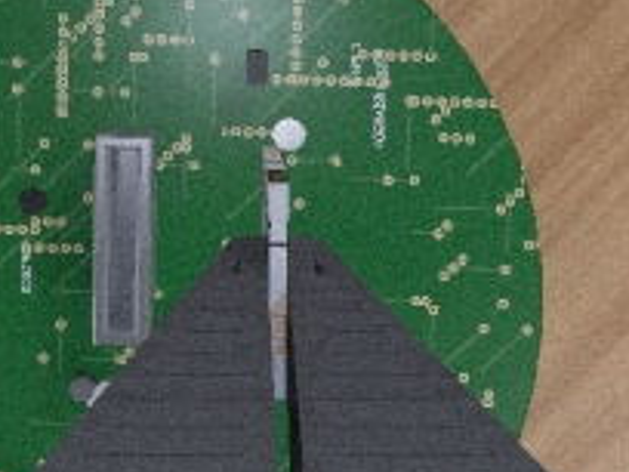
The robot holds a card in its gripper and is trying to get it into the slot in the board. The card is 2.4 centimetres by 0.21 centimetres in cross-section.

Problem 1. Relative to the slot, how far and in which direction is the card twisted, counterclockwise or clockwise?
It's twisted 2° counterclockwise.
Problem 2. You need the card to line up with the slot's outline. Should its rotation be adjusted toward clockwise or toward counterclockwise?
It should be adjusted toward clockwise.
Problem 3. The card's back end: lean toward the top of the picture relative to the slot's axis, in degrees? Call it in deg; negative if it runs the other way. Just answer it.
0
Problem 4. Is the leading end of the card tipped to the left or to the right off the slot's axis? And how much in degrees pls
0 degrees
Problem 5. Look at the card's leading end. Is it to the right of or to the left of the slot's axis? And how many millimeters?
right, 20.2 mm
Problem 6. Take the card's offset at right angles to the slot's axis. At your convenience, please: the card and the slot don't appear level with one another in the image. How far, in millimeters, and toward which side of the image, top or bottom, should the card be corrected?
Toward the bottom, 2.1 mm
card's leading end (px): [269, 236]
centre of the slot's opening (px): [121, 242]
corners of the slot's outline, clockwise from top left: [109, 150], [136, 151], [133, 332], [107, 331]
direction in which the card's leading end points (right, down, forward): [0.00, -0.16, 0.99]
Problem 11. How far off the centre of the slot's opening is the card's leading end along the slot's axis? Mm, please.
Hard to tell from nearly end-on: roughly 0 to 11 mm. A look from the side would settle it.
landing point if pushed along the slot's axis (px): [268, 227]
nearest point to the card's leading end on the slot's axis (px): [117, 251]
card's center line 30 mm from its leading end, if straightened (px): [278, 289]
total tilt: 0 degrees
